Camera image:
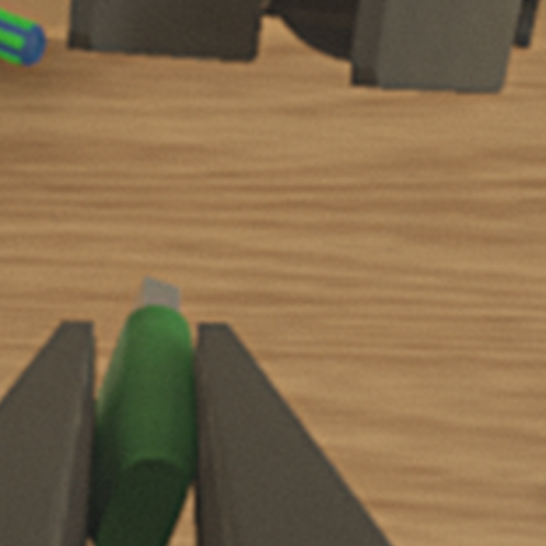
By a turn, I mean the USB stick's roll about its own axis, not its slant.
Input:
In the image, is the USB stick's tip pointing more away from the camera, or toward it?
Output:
away
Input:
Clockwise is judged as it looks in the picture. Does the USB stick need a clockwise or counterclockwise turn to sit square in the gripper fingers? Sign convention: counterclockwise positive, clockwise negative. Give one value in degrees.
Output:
+18
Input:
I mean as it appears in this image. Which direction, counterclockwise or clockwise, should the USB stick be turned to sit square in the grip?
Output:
counterclockwise
